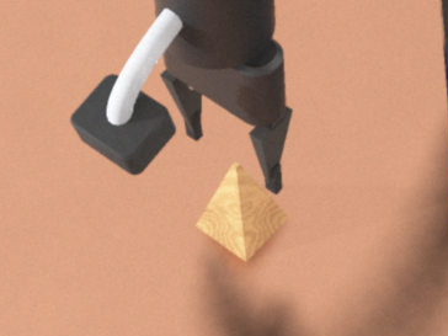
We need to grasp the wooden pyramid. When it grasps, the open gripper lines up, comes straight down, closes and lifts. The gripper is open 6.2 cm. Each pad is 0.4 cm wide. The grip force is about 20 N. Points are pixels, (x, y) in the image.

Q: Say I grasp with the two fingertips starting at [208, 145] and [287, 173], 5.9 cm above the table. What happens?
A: The fingers miss it, and close on air.
